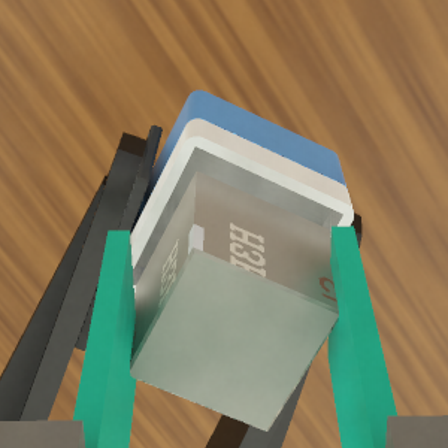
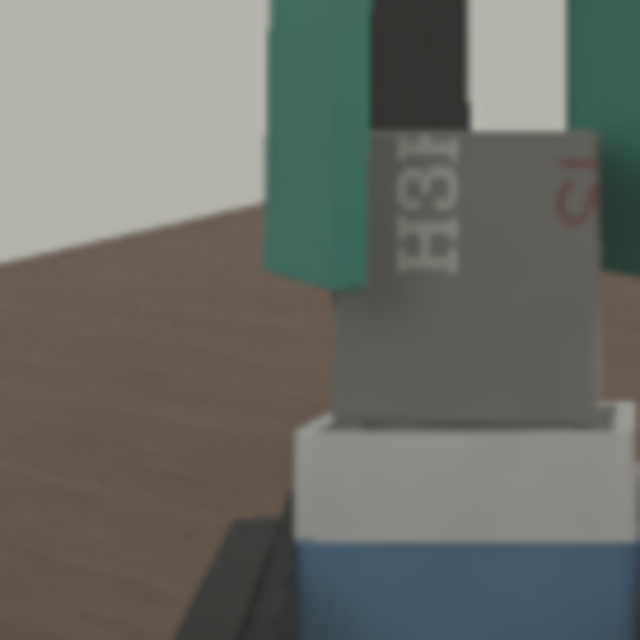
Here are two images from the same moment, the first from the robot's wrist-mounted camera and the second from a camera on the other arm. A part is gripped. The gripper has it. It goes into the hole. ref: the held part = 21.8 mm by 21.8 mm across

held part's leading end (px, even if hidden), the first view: (230, 257)
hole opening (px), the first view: (233, 248)
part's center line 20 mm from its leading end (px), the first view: (231, 328)
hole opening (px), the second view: (476, 416)
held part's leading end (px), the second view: (475, 405)
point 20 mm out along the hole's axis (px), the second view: (472, 190)
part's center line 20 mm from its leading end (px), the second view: (476, 177)
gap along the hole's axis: 1.1 mm
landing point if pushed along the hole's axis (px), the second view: (475, 417)
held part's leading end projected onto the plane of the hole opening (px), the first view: (230, 254)
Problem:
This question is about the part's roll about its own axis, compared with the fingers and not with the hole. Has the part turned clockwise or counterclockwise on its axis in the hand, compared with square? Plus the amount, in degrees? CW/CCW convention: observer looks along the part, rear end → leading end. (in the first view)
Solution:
clockwise, 27.3°
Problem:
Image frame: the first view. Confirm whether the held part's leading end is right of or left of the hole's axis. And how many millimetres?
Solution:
left, 0.5 mm
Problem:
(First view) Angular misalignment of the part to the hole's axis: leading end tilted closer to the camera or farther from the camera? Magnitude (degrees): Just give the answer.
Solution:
closer, 4.0°
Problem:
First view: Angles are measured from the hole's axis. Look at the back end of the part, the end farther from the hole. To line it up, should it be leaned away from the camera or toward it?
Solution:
Toward it
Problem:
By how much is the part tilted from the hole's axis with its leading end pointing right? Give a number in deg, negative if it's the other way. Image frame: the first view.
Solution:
0.1
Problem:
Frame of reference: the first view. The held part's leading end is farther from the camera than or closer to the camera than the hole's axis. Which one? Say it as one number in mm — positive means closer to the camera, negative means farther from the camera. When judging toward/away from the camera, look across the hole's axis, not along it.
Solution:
-0.9
